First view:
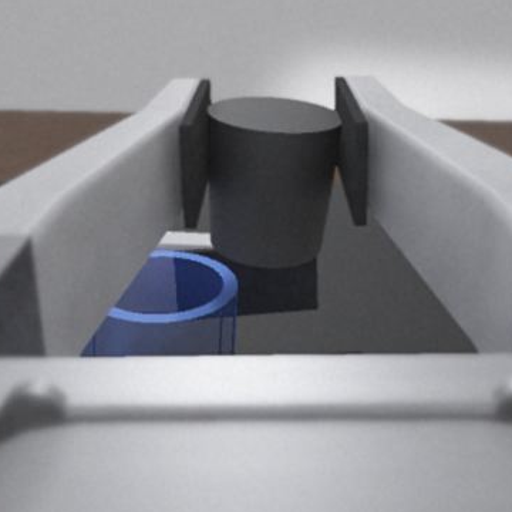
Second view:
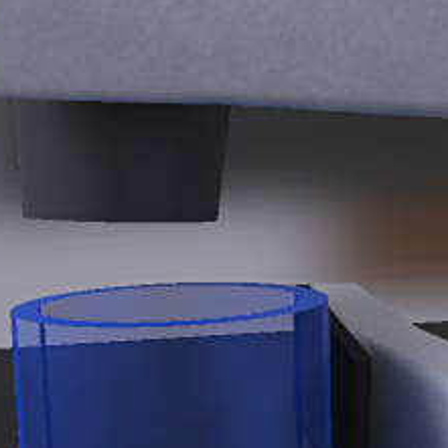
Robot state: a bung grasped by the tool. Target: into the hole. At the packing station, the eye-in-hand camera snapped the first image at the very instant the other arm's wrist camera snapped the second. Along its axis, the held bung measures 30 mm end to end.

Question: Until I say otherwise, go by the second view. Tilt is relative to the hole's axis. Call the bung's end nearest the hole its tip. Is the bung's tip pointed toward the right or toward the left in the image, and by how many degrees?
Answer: Toward the left, 4°
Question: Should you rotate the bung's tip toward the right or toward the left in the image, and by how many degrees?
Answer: Toward the right, 4°
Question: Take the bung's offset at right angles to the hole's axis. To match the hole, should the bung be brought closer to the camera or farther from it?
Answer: Closer
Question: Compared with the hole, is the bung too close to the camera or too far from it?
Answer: Too far
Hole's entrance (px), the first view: [159, 282]
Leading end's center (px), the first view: [265, 240]
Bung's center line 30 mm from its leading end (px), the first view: [275, 114]
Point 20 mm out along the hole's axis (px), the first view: [162, 195]
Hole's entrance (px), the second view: [167, 301]
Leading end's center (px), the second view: [119, 218]
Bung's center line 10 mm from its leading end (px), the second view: [121, 141]
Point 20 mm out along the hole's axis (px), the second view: [159, 116]
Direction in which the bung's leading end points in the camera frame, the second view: [-0.02, 0.99, 0.15]
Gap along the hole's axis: 8 mm
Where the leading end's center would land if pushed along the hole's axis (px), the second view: [123, 280]
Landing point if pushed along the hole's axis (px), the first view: [263, 274]
